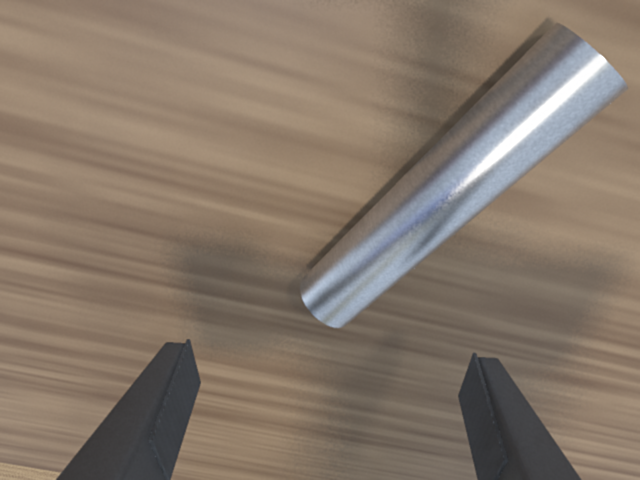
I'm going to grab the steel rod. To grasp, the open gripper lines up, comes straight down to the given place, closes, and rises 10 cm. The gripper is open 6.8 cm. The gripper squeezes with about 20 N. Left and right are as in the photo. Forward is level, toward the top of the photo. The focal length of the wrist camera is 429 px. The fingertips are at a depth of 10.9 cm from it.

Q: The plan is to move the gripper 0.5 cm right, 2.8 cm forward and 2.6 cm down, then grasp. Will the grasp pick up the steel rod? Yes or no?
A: Yes

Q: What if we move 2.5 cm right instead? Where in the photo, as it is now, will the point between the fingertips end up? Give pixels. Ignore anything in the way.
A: (430, 372)
